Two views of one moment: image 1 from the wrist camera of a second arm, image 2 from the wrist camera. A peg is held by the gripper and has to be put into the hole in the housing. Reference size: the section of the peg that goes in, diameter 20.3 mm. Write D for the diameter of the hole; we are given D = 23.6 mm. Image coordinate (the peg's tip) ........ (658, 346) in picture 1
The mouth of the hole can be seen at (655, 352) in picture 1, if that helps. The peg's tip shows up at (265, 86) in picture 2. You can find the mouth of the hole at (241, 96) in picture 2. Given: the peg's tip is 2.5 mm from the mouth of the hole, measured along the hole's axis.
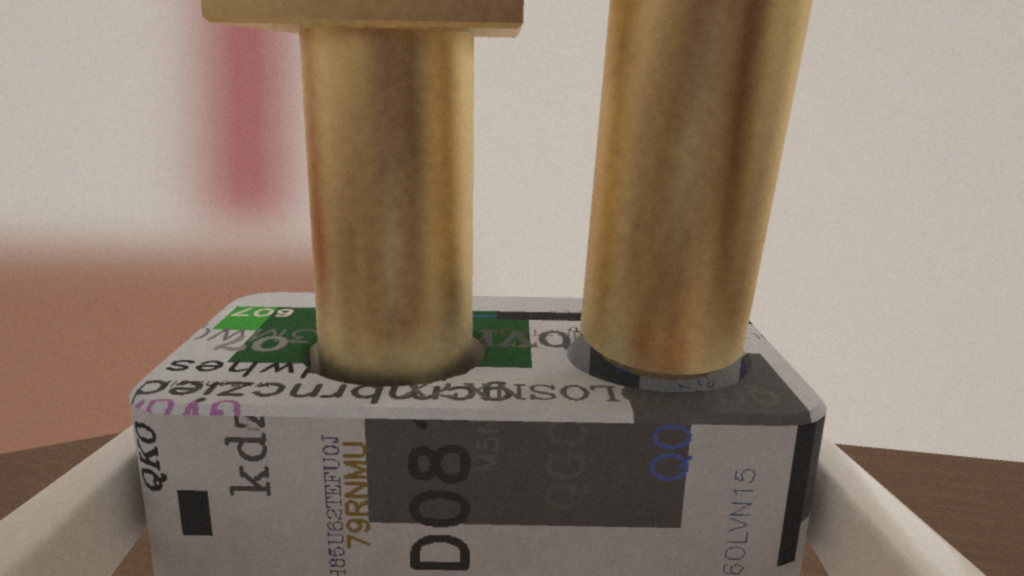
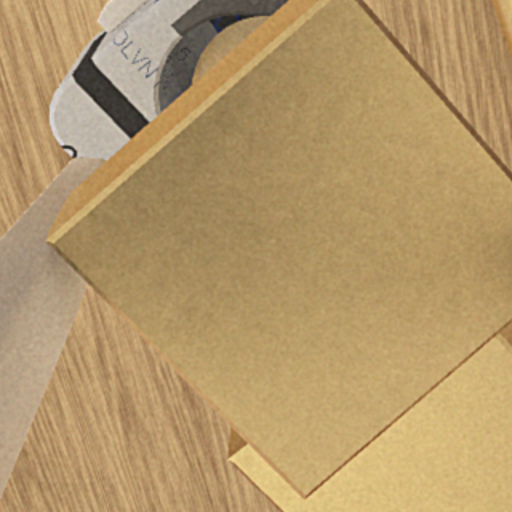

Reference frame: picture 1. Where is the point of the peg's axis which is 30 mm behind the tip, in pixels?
(692, 108)

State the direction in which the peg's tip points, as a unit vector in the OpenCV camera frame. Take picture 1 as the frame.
[-0.04, 0.90, 0.43]

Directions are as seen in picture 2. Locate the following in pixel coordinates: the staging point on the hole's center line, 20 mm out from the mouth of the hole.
(234, 144)

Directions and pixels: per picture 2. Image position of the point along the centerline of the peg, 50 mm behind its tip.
(299, 181)

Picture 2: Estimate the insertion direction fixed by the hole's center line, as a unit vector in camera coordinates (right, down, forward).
[-0.03, -0.29, 0.96]

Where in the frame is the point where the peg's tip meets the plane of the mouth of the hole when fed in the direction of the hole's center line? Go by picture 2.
(265, 81)

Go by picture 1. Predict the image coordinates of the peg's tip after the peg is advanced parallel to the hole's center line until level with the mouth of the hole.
(657, 364)

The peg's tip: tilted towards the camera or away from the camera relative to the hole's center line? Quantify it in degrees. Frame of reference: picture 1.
away, 8°

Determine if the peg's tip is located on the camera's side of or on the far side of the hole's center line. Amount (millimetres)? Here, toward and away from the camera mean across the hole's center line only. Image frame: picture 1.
camera's side, 4.2 mm

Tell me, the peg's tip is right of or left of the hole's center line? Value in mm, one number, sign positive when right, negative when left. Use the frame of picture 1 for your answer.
0.4

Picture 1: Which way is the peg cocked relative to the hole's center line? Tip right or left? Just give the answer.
left

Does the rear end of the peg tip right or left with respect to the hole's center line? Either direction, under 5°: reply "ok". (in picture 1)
ok

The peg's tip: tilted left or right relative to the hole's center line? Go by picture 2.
left

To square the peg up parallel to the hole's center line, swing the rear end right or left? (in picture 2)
left
